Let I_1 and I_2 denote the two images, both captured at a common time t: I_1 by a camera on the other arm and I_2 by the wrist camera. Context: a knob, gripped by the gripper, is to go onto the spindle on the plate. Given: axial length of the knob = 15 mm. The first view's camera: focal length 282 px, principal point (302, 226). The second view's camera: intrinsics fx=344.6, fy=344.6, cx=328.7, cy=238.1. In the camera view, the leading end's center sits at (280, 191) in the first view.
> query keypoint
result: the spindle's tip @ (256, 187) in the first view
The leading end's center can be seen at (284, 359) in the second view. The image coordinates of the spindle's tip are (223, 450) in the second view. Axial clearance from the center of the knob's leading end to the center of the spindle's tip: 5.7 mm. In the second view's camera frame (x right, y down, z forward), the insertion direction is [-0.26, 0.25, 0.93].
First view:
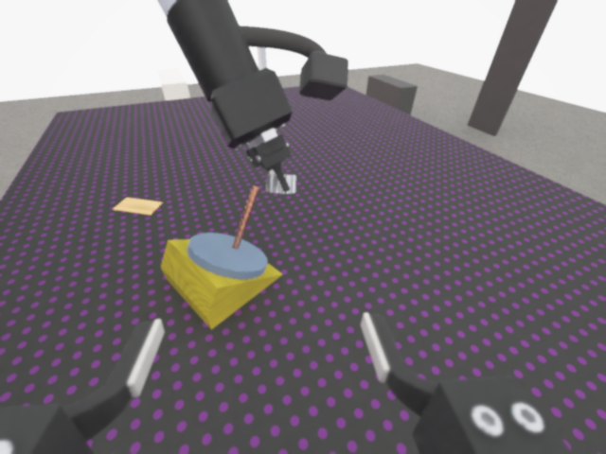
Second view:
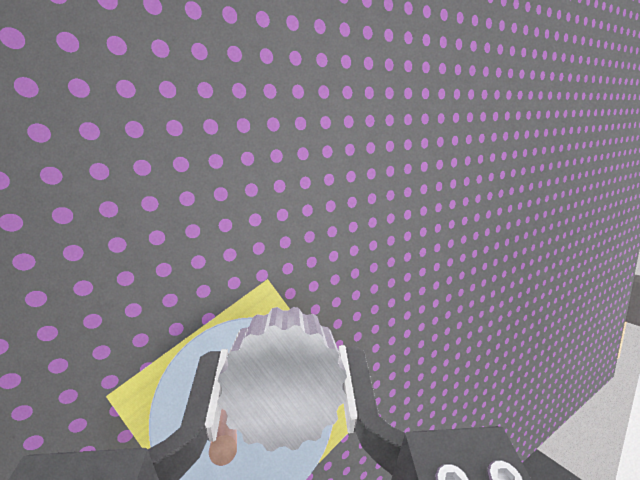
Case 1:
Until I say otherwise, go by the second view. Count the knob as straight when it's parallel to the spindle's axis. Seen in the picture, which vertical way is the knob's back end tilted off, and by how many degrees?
Down, 17°
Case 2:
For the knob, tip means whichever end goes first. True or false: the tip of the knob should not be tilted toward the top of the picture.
True
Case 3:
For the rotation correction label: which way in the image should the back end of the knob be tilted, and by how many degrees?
Right, 8°
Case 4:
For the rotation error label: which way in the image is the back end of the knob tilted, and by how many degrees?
Left, 8°
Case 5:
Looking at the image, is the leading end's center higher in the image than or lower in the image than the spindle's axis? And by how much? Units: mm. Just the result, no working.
higher, 20 mm
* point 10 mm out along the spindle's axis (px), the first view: (259, 176)
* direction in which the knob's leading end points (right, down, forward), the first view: [-0.05, 0.98, 0.21]
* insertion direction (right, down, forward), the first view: [-0.36, 0.90, 0.25]
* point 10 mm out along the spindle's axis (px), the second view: (221, 466)
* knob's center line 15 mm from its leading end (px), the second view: (283, 388)
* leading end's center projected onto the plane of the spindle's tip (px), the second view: (281, 357)
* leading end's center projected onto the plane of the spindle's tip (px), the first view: (278, 197)
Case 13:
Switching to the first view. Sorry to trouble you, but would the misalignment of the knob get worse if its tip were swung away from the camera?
No
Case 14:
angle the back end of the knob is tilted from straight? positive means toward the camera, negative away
-5°
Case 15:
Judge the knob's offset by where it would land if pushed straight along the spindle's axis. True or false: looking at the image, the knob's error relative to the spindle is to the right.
True
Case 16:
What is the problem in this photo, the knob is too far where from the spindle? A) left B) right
B
